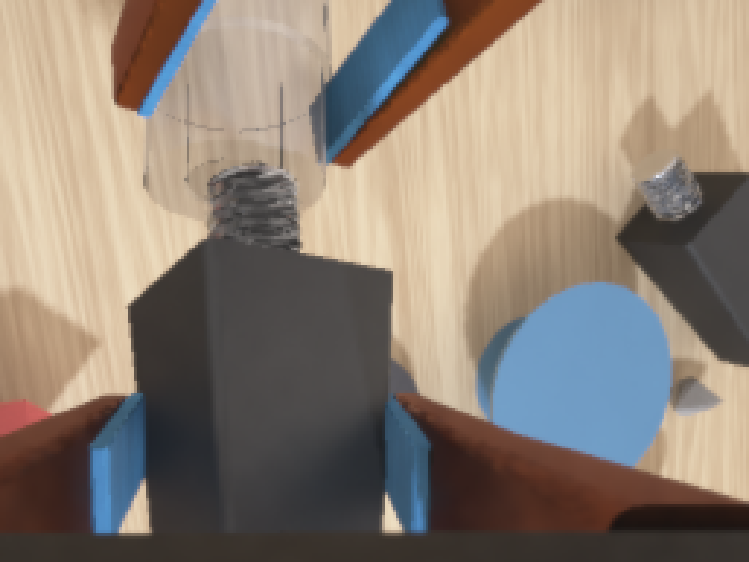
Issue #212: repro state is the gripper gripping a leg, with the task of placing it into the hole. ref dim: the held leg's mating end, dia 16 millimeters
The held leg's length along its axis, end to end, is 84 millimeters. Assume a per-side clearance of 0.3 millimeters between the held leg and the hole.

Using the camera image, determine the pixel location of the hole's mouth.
(234, 185)
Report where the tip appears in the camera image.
(252, 185)
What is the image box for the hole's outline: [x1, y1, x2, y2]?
[186, 161, 282, 206]
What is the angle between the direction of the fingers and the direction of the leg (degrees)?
65°
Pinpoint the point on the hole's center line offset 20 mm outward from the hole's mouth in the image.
(234, 295)
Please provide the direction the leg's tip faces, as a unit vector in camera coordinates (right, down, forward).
[-0.03, -0.97, 0.24]
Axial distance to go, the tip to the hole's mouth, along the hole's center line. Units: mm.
2 mm
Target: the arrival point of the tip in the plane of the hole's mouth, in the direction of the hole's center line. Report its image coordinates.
(252, 173)
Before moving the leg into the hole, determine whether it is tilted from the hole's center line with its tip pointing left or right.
Left
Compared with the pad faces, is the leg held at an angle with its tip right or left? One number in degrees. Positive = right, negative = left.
-2
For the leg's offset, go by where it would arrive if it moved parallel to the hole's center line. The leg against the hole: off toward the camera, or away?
toward the camera
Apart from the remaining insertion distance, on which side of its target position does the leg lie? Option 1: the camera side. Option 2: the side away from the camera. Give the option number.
1
